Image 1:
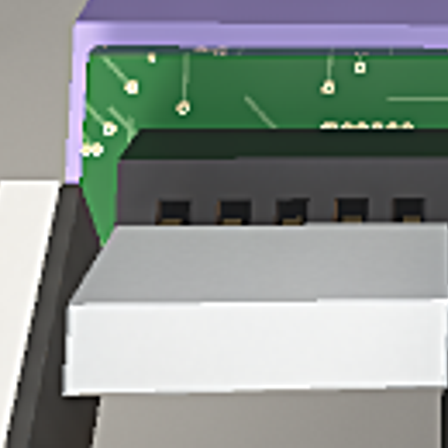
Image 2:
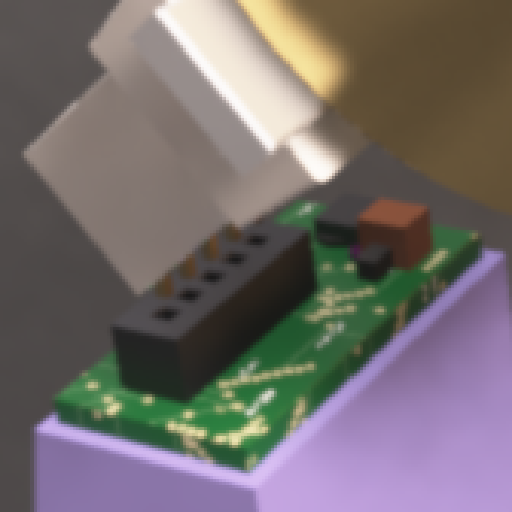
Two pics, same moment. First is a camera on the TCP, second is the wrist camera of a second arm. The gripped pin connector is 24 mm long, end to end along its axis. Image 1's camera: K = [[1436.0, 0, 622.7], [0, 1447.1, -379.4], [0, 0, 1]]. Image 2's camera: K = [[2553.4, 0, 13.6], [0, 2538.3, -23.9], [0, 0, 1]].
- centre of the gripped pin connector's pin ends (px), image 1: (292, 227)
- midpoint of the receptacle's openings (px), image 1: (292, 216)
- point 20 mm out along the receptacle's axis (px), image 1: (266, 310)
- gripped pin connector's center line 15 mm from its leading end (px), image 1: (273, 297)
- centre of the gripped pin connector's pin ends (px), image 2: (211, 257)
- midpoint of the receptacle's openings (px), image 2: (212, 275)
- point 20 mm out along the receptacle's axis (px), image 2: (190, 131)
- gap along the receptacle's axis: 2.4 mm
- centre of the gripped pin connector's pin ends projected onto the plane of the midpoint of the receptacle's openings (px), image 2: (214, 274)
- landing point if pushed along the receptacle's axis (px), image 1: (295, 217)
